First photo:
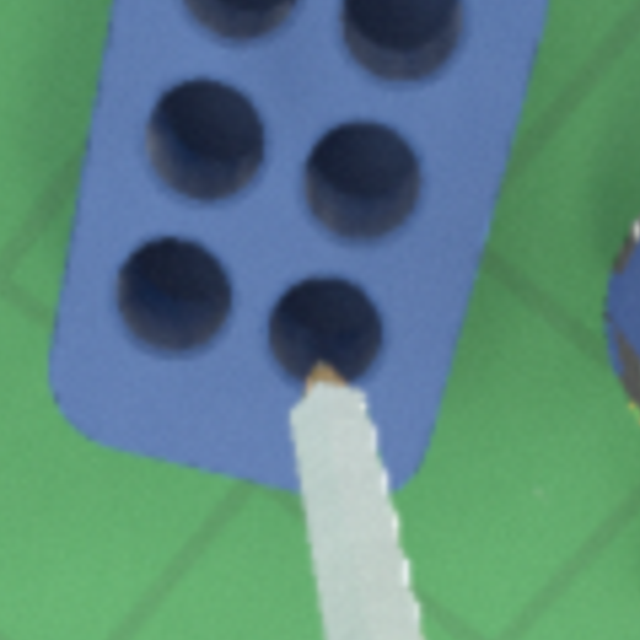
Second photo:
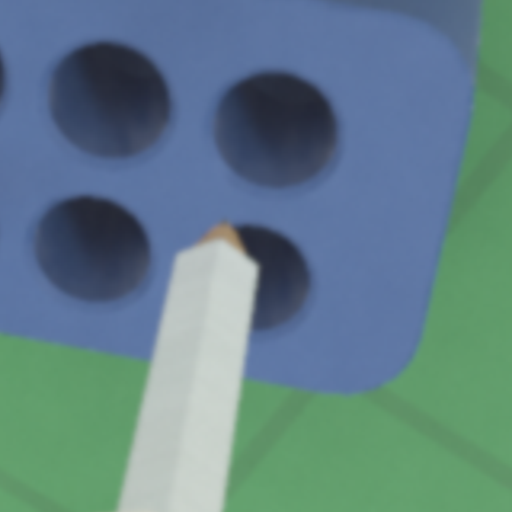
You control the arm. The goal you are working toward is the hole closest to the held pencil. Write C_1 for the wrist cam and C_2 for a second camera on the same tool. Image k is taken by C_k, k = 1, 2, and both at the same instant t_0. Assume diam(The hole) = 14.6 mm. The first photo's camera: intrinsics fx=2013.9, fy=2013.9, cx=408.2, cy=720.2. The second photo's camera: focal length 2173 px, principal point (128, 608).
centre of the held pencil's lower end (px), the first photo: (320, 365)
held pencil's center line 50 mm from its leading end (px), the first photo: (359, 558)
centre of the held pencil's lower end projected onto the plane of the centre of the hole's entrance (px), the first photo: (325, 313)
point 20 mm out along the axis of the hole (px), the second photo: (253, 213)
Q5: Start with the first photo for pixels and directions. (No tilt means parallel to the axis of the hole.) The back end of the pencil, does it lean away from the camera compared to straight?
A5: Yes
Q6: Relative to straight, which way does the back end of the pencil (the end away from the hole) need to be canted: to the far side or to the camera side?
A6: Camera side
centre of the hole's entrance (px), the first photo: (324, 334)
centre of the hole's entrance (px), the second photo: (274, 134)
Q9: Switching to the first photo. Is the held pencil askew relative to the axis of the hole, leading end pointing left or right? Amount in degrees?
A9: left, 6 deg
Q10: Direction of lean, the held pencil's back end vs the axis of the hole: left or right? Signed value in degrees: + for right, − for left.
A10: 6
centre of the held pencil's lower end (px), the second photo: (225, 223)
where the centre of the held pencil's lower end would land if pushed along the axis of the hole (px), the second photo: (250, 134)
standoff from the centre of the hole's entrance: 22.3 mm
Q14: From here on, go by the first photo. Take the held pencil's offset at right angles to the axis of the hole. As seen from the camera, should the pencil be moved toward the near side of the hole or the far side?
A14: far
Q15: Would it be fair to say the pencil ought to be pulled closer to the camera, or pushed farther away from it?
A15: pushed
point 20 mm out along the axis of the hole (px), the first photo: (320, 383)
